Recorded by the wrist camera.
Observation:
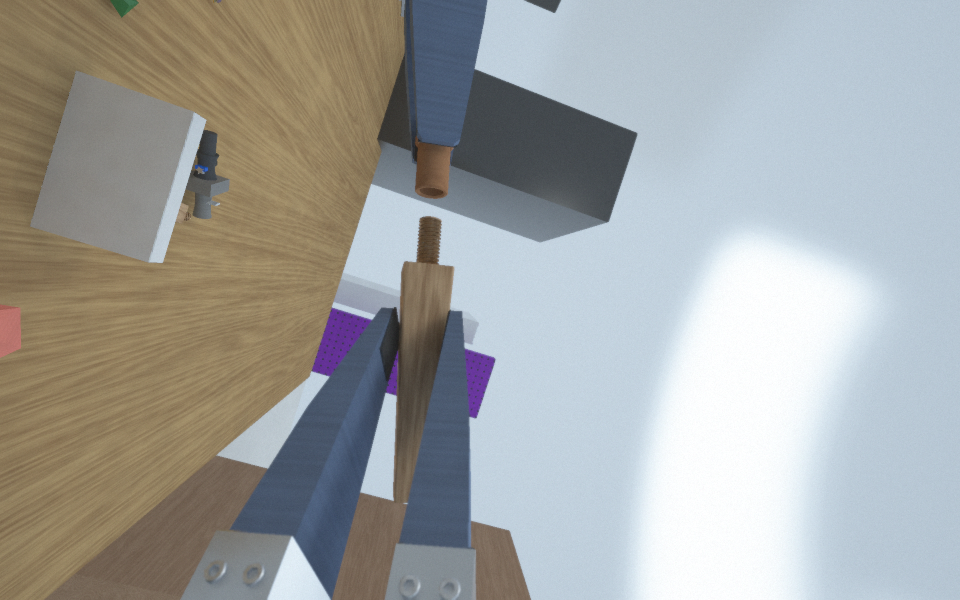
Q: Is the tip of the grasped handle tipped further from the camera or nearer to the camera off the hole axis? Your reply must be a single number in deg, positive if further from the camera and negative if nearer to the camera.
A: 2.1
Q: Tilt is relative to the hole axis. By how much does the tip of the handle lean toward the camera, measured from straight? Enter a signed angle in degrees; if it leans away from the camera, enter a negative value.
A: -2.1°
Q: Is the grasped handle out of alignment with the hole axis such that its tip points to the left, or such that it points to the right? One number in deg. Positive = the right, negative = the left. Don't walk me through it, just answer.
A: 0.3
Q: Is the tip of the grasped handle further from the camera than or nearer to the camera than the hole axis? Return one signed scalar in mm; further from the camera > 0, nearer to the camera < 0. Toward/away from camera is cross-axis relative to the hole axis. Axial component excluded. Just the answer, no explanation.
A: -15
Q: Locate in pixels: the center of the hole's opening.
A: (431, 192)
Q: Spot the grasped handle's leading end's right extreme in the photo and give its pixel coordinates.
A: (441, 221)
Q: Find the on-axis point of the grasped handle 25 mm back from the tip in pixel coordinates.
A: (426, 276)
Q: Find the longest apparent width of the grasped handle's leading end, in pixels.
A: 22 px
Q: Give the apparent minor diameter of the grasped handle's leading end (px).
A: 8 px
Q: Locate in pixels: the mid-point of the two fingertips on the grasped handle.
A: (424, 324)
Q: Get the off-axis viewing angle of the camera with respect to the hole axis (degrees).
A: 68.6°
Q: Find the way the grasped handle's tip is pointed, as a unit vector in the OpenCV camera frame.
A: [0.05, -0.98, 0.18]
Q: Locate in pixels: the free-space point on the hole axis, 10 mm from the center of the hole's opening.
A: (430, 213)
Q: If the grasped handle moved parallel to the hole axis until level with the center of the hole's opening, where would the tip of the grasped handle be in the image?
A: (433, 180)
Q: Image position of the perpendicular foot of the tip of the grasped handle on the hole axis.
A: (428, 230)
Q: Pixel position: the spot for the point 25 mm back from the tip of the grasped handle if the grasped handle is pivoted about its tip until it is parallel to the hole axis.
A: (426, 277)
